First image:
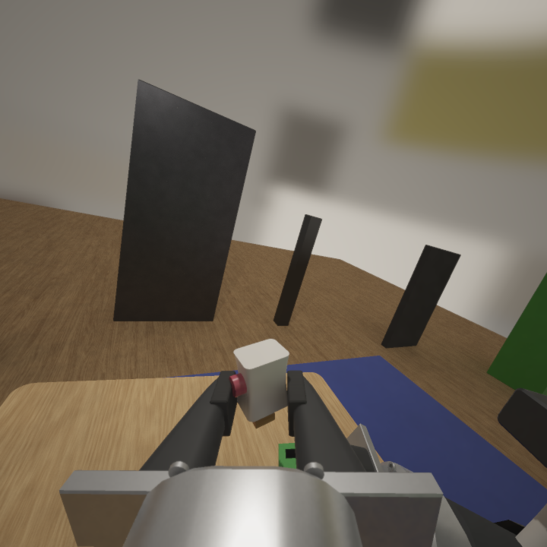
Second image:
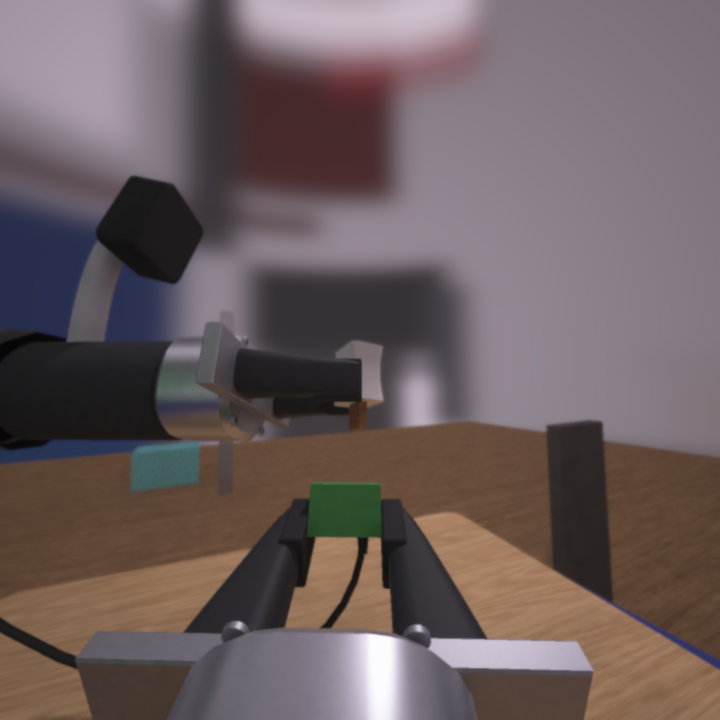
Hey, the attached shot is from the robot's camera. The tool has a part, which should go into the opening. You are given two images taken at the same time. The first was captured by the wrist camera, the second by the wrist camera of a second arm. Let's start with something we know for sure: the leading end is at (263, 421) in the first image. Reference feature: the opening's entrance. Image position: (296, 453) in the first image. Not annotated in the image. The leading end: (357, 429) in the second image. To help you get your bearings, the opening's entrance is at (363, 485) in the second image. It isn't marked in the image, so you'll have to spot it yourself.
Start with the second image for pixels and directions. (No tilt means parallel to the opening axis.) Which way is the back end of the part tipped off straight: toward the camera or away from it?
The back end is tipped toward the camera.

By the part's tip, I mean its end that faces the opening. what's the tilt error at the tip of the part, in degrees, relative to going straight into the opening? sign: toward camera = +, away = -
-5°

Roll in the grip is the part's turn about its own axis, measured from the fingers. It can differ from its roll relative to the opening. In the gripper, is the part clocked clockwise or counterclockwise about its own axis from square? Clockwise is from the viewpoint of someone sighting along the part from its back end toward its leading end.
Counterclockwise
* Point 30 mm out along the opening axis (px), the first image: (291, 405)
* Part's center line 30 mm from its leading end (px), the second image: (358, 365)
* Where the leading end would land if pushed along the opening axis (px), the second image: (357, 488)
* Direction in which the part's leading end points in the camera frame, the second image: [-0.01, 0.94, -0.34]
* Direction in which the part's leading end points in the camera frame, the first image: [0.02, 0.97, 0.26]
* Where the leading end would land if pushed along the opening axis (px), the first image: (269, 460)
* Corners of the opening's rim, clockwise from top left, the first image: (285, 449), (307, 447), (308, 457), (285, 458)

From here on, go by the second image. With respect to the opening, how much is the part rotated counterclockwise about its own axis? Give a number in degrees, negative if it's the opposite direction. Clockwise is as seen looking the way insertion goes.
31

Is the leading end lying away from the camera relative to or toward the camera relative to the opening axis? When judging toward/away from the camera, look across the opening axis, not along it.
Away

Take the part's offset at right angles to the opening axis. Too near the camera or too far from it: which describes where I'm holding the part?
Too far from it.

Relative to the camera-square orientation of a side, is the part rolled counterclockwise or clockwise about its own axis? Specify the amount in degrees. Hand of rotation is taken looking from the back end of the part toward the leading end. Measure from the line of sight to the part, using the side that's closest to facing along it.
Counterclockwise, 28°
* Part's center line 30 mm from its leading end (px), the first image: (261, 367)
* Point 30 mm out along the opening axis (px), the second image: (363, 408)
